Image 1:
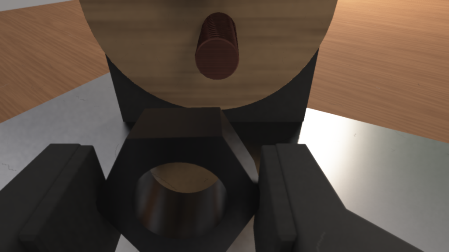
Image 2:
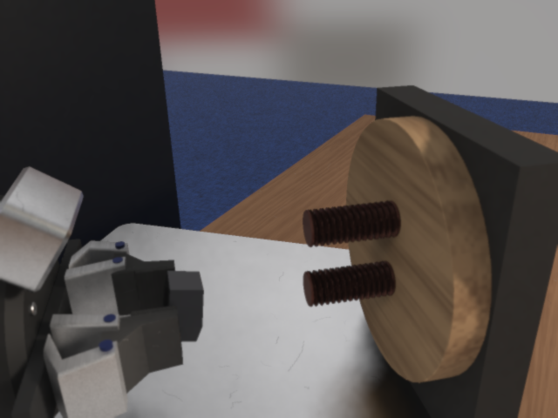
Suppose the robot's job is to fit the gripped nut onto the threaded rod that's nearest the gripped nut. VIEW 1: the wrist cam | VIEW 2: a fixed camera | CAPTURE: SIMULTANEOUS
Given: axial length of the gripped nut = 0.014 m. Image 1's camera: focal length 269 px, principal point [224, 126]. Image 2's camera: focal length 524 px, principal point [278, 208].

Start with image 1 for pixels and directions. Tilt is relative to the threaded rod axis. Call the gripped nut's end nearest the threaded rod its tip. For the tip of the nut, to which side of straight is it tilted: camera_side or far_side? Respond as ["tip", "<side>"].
["tip", "far_side"]
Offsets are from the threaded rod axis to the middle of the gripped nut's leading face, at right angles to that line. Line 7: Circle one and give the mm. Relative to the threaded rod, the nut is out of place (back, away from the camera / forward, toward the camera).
Back, away from the camera, 5.7 mm
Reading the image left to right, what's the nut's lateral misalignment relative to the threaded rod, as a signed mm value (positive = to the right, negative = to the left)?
-5.0 mm
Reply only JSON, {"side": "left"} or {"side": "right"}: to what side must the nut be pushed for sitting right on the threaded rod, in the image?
{"side": "right"}
